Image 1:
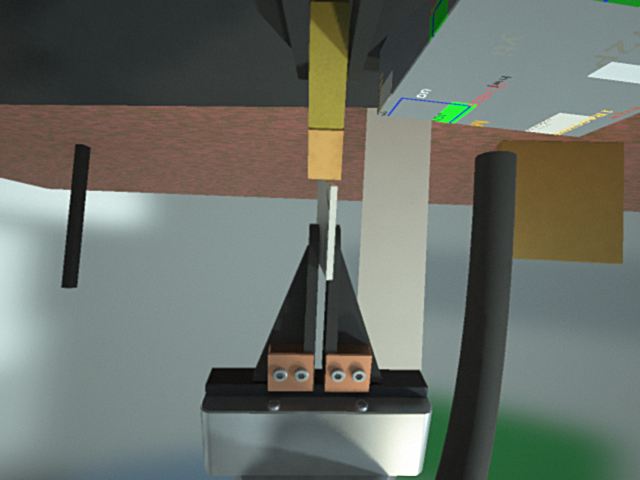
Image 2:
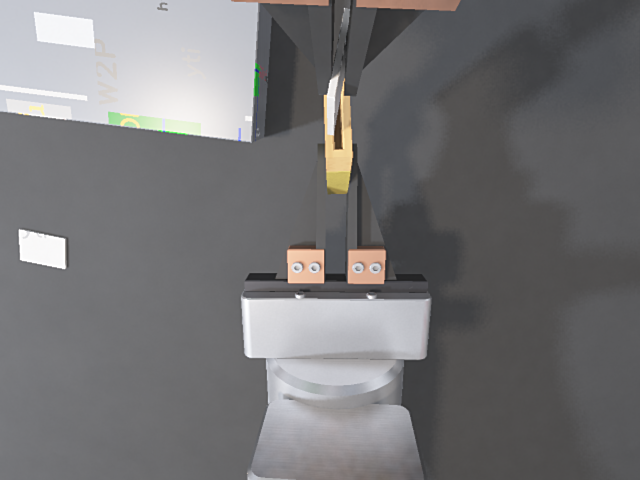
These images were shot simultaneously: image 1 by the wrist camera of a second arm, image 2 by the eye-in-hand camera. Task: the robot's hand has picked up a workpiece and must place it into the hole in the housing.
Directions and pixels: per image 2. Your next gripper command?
Tilt the workpiece's tail end 9.6° away from the camera, pivoting on its leading end. Turn it 12.6° counterclockwise, as seen from its tail end. Move the workpiece 2.4 mm towards the camera. Then slide it straight in.

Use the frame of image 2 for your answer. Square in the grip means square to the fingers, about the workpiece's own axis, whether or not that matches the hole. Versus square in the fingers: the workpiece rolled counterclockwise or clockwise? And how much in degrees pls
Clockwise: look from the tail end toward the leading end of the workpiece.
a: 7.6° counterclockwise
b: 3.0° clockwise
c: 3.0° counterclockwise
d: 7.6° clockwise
d
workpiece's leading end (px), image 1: [327, 180]
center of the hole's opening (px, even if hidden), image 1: [326, 165]
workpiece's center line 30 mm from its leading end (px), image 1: [323, 261]
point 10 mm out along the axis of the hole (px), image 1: [325, 193]
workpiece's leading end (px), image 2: [336, 101]
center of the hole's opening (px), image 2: [337, 116]
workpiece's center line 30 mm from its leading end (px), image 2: [339, 56]
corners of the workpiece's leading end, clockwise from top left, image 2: [340, 67], [346, 68], [333, 135], [327, 134]
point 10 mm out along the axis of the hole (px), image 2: [338, 101]
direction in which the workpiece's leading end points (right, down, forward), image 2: [0.02, 0.01, 1.00]
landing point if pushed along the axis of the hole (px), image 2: [336, 110]
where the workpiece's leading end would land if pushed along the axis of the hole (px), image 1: [327, 163]

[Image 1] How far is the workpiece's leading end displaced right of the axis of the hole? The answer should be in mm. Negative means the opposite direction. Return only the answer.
0.4
